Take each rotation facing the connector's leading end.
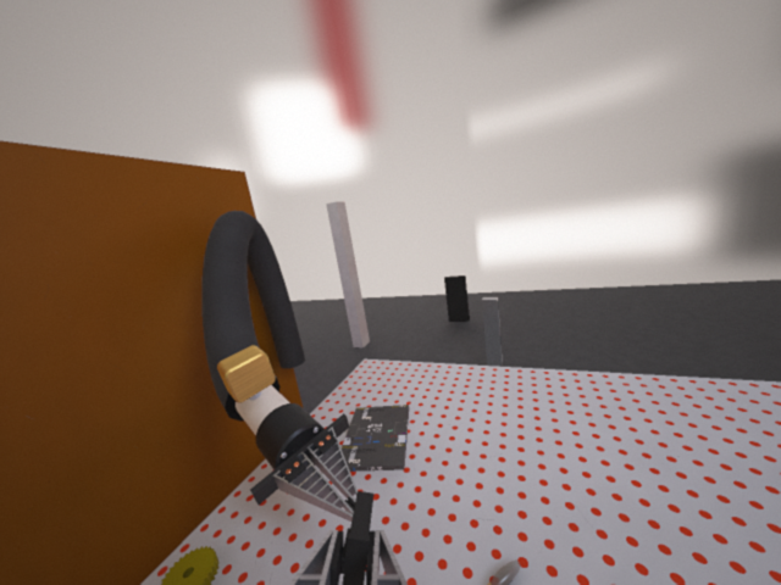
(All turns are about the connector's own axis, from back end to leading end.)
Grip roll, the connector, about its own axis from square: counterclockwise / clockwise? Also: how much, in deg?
counterclockwise, 7°

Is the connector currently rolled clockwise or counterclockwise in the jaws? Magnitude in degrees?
counterclockwise, 7°
